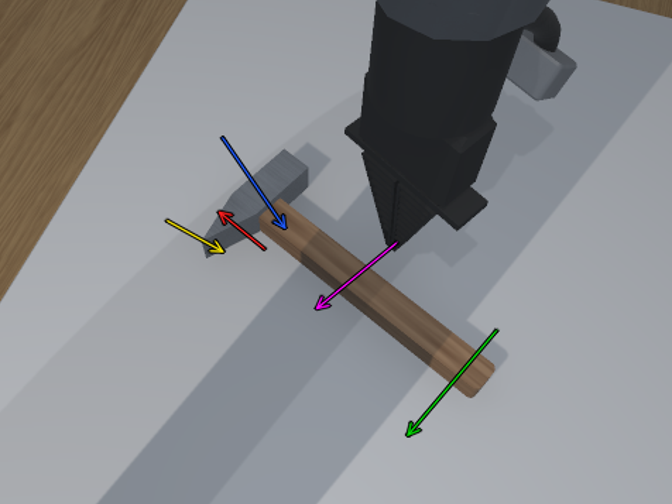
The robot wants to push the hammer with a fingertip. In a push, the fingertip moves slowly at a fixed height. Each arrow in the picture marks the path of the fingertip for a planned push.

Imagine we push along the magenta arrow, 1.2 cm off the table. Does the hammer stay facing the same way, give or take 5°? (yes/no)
no
